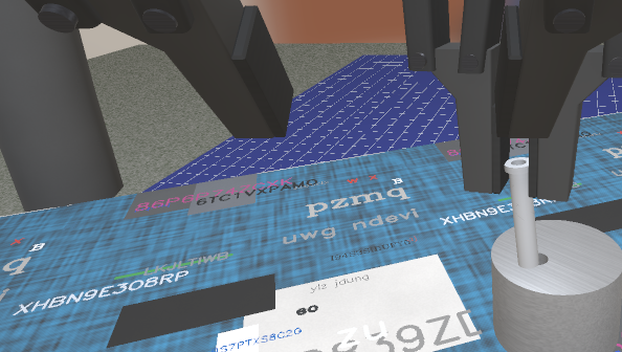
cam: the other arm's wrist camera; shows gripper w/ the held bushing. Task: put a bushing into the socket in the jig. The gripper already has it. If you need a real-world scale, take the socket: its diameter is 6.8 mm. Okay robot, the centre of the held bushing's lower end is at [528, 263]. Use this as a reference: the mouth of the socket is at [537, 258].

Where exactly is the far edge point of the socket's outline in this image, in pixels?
[537, 252]
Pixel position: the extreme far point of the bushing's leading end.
[528, 257]
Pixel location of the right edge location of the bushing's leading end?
[539, 262]
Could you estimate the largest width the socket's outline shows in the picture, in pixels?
21 px
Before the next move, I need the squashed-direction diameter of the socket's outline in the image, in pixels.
12 px
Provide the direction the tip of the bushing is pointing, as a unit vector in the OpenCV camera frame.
[0.13, 0.95, 0.30]
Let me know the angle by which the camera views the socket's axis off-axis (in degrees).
55°
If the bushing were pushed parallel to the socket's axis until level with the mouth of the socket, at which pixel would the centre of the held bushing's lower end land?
[528, 272]
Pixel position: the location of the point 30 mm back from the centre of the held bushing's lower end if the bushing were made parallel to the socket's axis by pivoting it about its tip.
[528, 177]
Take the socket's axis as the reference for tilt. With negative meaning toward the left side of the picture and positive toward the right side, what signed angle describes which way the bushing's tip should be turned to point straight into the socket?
-5°
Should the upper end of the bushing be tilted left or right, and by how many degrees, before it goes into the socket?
Right, 5 degrees
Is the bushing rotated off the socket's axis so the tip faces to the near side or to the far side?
near side
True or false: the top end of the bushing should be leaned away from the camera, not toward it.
False
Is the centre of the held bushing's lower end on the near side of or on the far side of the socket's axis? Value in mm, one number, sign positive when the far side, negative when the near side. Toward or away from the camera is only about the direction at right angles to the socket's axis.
-7.5
